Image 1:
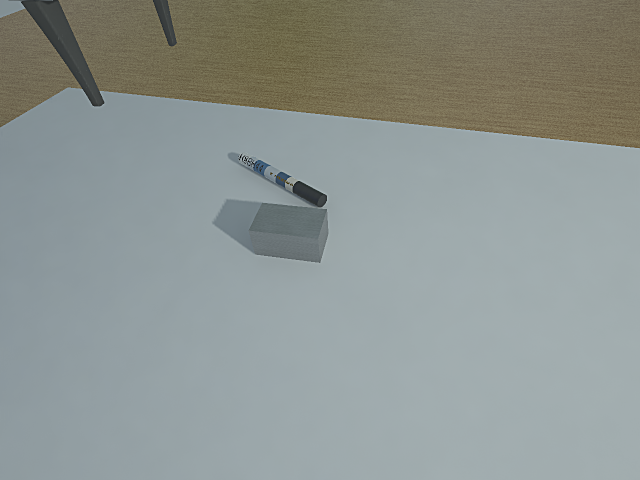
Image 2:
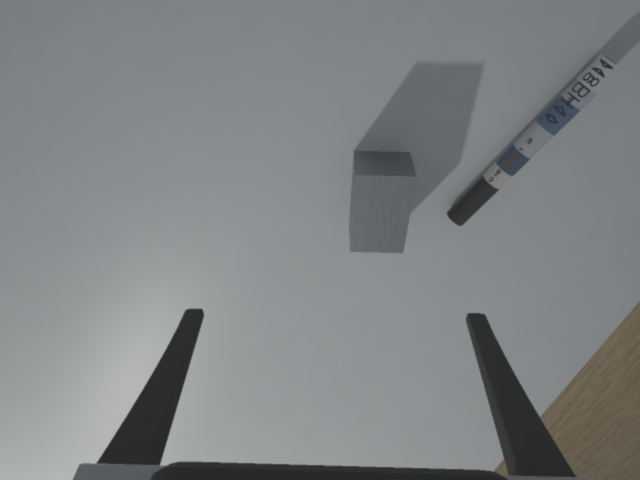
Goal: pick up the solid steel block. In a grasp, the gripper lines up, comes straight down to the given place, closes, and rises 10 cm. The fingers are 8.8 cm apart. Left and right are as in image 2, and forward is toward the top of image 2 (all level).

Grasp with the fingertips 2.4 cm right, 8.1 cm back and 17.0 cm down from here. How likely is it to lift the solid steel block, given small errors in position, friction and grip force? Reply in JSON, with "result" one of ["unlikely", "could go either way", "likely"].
{"result": "likely"}
